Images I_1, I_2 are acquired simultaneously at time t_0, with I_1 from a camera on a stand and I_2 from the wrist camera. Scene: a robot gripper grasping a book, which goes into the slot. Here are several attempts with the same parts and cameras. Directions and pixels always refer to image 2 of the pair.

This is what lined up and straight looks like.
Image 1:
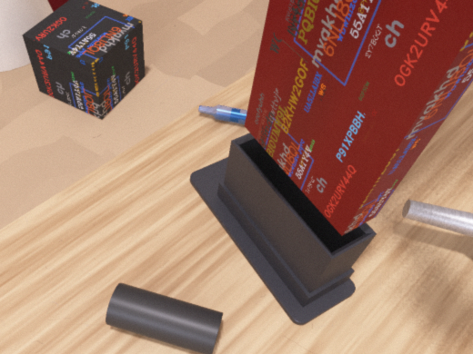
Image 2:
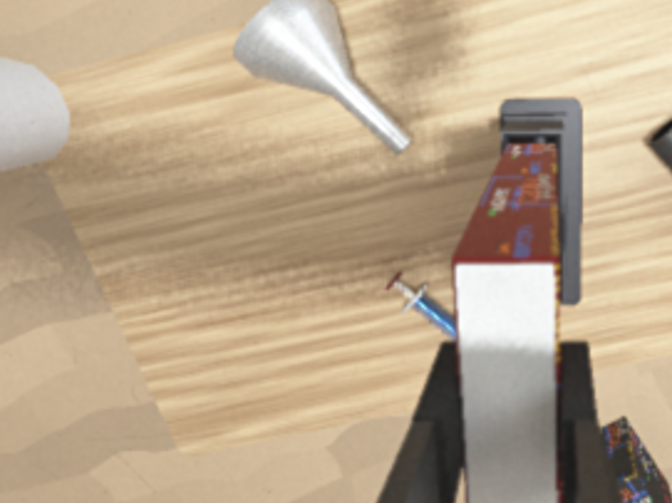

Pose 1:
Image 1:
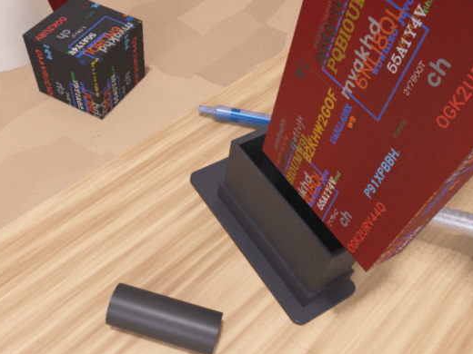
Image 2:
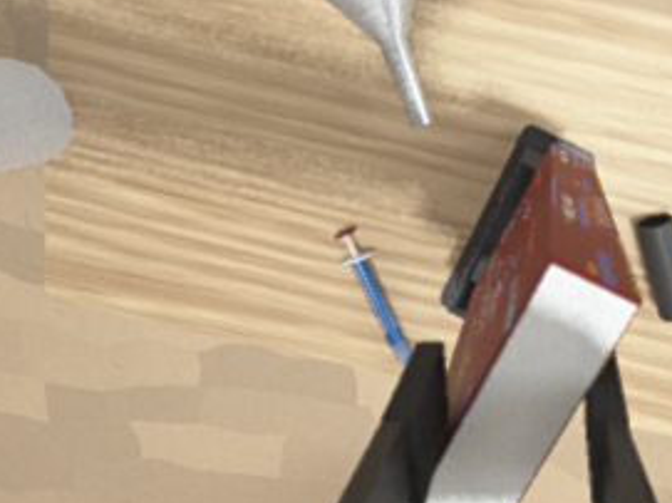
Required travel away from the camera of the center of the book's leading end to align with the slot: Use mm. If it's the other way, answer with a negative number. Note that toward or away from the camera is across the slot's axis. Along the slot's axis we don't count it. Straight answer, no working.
+16.6

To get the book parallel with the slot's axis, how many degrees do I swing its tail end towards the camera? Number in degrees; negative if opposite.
0

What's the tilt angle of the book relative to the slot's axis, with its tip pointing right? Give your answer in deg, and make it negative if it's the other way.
0

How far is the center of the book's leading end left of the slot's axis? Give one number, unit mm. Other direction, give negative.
-7.9

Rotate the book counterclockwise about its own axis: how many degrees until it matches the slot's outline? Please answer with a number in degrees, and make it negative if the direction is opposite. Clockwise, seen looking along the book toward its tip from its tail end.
+1
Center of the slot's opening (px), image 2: (509, 252)
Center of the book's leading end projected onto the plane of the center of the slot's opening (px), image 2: (533, 220)

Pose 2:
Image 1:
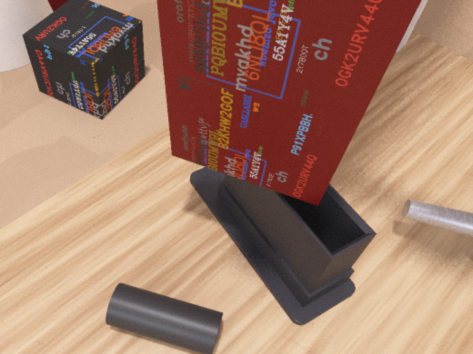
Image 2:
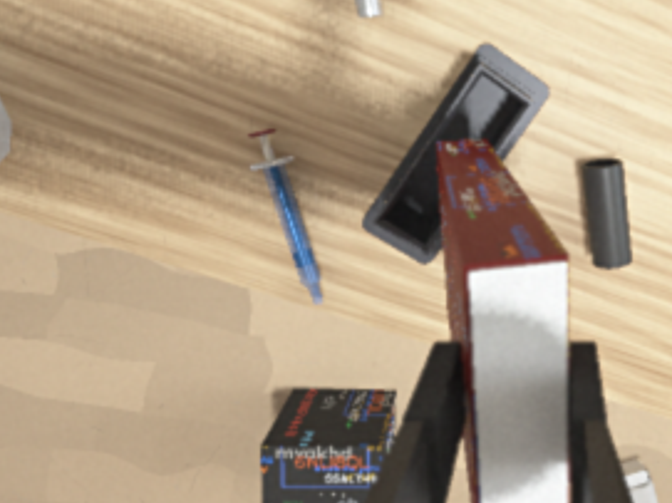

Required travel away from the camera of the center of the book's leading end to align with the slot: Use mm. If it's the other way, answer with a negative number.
-23.6

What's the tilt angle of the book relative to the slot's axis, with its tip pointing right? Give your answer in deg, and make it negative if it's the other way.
-7

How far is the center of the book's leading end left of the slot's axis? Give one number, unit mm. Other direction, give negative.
-10.2

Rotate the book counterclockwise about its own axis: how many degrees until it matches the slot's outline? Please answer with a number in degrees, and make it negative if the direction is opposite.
-37
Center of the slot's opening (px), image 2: (452, 163)
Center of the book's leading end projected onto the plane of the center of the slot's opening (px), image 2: (466, 221)

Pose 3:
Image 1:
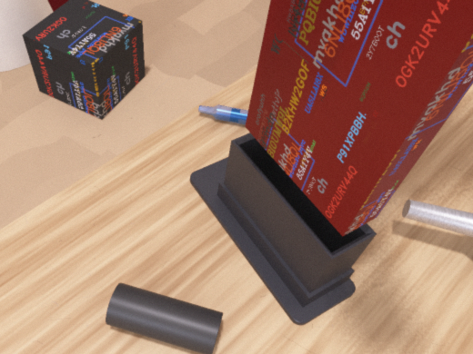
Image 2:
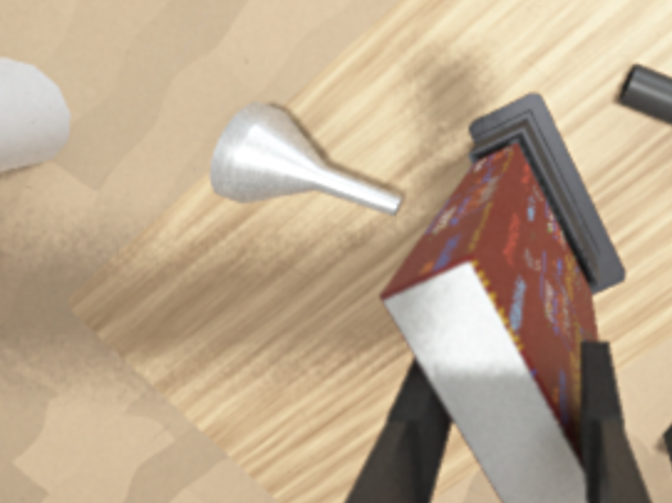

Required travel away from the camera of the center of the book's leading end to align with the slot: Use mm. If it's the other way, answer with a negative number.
+0.2

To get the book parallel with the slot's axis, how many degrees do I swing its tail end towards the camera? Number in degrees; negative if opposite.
0

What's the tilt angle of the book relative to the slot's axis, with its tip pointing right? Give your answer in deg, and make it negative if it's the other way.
0

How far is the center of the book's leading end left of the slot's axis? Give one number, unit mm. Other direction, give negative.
+0.4

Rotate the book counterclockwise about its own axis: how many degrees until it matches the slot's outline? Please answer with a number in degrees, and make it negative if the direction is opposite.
0
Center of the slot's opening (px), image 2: (536, 222)
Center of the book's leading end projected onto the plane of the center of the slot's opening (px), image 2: (535, 221)
